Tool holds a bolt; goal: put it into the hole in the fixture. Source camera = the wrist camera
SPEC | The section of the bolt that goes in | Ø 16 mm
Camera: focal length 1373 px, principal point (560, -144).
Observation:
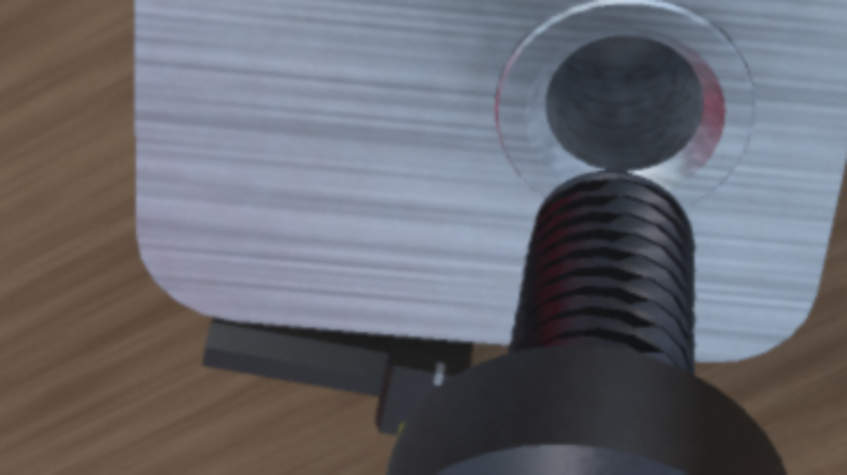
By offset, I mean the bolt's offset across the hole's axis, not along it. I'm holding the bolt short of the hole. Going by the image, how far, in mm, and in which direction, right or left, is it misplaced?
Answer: 2.0 mm, left
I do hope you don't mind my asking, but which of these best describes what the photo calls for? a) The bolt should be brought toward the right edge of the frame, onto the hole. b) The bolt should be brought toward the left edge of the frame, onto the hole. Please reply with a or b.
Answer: a
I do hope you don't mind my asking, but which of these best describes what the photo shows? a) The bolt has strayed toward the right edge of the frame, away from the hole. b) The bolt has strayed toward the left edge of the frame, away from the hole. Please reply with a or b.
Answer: b
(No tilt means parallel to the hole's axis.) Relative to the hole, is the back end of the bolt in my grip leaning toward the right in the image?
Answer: No
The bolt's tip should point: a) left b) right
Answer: a
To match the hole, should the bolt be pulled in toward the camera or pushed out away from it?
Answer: Pulled in
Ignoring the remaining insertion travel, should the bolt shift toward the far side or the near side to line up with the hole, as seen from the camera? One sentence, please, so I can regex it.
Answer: It should shift toward the near side.
